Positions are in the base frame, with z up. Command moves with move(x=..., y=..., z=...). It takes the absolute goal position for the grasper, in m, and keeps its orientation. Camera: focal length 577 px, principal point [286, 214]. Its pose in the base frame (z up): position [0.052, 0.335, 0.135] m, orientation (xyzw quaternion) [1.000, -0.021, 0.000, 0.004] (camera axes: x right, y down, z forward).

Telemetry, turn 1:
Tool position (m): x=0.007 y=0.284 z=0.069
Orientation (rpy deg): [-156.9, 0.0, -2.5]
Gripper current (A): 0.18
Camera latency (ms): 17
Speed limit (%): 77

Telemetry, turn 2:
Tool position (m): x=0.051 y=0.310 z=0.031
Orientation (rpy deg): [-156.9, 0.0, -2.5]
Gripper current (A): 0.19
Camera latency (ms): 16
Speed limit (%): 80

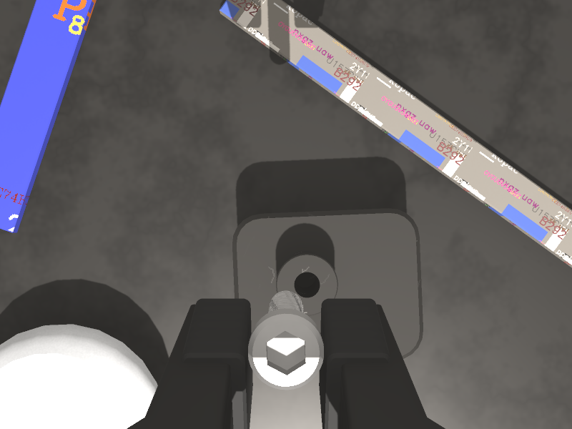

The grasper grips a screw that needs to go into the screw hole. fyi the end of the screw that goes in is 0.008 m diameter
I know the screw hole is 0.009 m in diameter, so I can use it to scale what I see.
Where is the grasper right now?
x=0.051 y=0.310 z=0.031

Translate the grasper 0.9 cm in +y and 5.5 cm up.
move(x=0.051, y=0.319, z=0.086)

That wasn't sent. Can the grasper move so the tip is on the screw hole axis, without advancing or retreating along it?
move(x=0.058, y=0.306, z=0.031)
